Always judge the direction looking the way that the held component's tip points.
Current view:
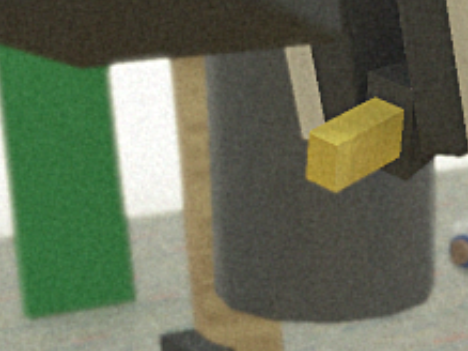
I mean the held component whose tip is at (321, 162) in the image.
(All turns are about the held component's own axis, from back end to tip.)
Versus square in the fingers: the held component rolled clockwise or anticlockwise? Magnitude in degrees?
Anticlockwise, 18°
